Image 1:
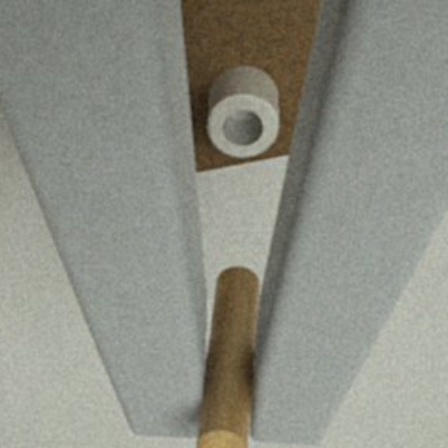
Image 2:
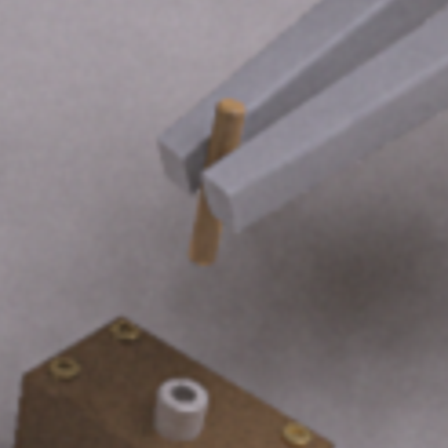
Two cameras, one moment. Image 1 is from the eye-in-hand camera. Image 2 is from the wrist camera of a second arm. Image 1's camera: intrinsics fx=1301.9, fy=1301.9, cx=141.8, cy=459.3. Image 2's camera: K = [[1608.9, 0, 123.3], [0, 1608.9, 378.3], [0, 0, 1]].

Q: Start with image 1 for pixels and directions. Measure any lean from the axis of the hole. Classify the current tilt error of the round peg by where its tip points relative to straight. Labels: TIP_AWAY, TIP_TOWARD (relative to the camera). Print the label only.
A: TIP_AWAY
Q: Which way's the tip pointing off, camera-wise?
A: Away from the camera.
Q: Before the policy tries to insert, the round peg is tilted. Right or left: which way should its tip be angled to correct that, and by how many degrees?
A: Left, 2.5 degrees
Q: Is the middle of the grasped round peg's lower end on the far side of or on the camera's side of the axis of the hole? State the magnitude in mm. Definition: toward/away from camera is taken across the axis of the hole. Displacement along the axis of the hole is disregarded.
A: 1.7 mm to the far side
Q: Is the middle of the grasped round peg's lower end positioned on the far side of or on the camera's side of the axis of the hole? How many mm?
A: 1.7 mm to the far side
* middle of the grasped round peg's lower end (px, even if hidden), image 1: (238, 281)
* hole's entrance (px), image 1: (242, 128)
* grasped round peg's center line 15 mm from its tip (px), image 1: (229, 364)
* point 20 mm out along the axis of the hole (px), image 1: (241, 219)
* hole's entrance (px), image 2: (183, 393)
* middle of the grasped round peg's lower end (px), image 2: (201, 259)
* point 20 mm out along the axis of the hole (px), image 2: (200, 303)
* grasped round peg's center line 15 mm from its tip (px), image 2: (216, 180)
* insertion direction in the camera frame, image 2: [-0.13, 0.78, 0.61]
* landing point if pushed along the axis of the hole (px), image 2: (175, 395)
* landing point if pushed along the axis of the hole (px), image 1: (241, 140)
